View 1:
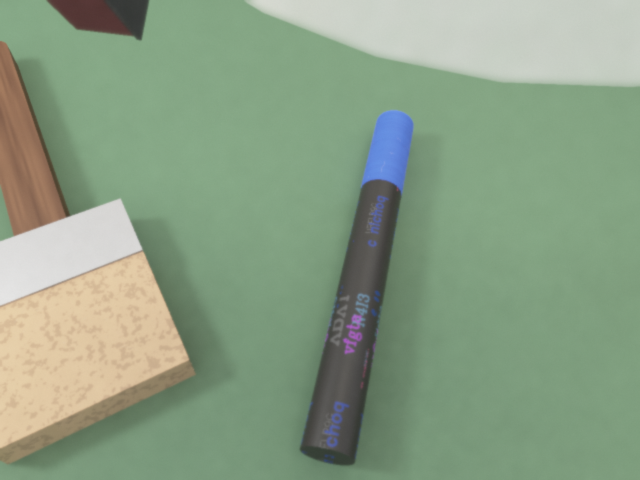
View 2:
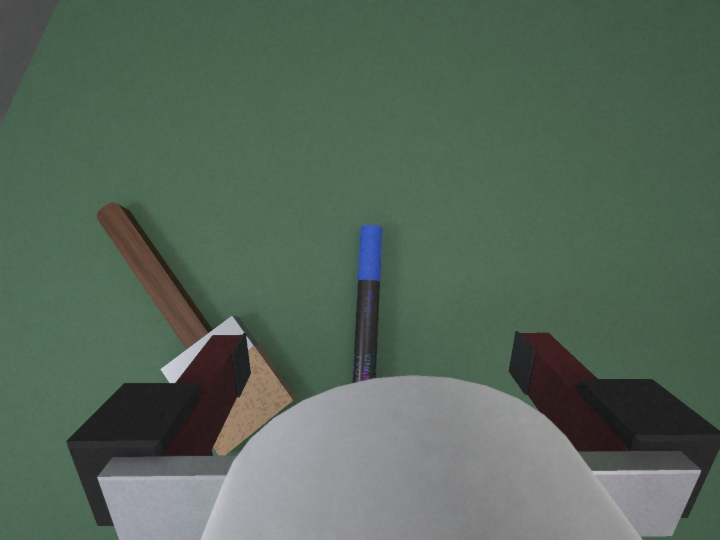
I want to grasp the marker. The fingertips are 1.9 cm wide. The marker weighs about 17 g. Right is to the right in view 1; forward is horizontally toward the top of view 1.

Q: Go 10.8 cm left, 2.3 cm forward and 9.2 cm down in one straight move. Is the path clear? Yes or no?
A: Yes
